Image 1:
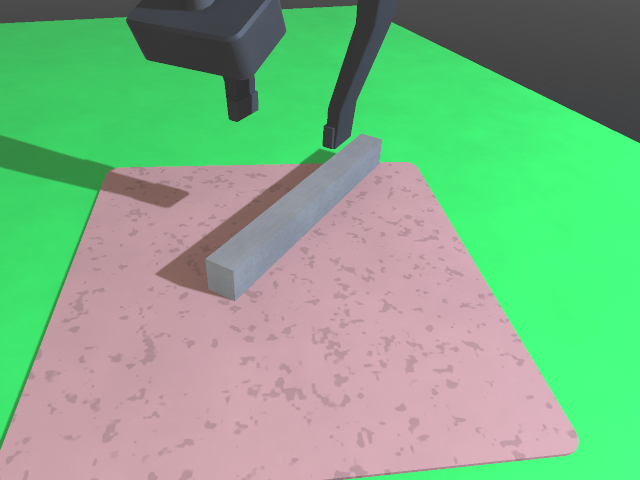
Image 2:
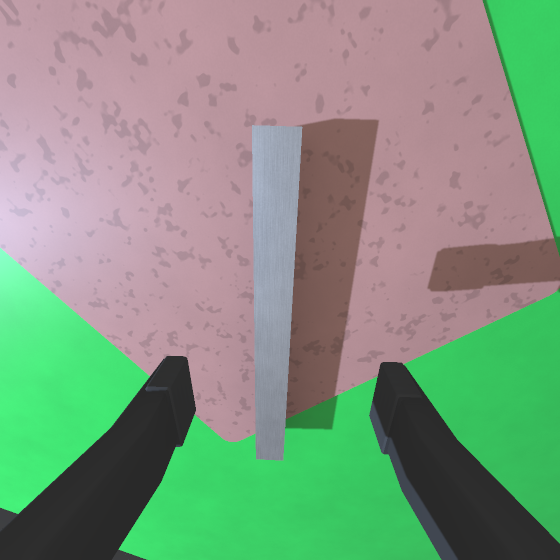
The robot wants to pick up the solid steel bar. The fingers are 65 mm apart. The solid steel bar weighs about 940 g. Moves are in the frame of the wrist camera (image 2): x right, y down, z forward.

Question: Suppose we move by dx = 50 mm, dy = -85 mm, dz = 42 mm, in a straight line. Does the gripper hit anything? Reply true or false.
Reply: true
